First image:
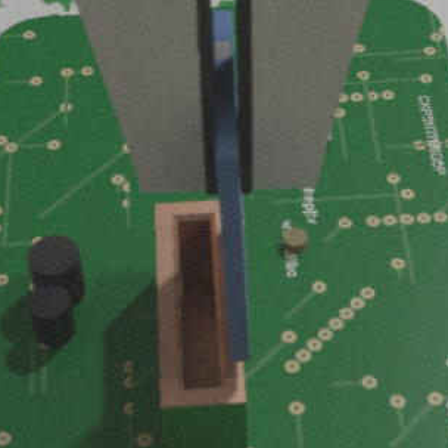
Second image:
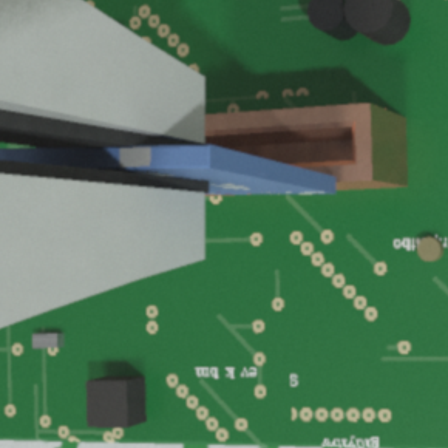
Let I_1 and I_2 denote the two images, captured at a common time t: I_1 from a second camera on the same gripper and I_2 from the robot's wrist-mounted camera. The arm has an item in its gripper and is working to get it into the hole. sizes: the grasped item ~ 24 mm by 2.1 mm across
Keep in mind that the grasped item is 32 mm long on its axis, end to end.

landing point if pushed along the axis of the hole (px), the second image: [255, 187]
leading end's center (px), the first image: [238, 285]
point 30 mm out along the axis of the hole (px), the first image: [183, 118]

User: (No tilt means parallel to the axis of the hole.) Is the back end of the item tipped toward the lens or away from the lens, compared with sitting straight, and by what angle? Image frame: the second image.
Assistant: Toward the lens, 2.9°

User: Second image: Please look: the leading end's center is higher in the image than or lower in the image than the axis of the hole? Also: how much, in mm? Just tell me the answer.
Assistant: lower, 5 mm

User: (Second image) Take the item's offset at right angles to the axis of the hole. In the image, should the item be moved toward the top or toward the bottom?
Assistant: Top
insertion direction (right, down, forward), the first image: [0.02, 0.64, 0.76]
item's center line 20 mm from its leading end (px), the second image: [160, 170]
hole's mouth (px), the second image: [257, 148]
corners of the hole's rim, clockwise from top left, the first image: [176, 218], [210, 216], [220, 383], [183, 386]
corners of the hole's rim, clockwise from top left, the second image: [167, 137], [350, 125], [351, 159], [168, 170]
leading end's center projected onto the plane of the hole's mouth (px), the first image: [238, 296]

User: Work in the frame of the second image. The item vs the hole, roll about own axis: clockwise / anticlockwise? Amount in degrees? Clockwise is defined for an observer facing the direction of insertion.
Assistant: clockwise, 2.0 degrees

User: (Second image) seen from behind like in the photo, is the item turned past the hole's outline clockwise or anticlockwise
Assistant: clockwise
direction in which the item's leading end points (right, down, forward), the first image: [0.04, 0.68, 0.73]
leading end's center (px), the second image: [247, 186]
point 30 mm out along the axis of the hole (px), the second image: [102, 116]
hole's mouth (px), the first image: [197, 296]

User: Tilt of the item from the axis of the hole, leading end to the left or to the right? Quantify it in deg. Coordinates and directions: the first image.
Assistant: right, 1.1 degrees
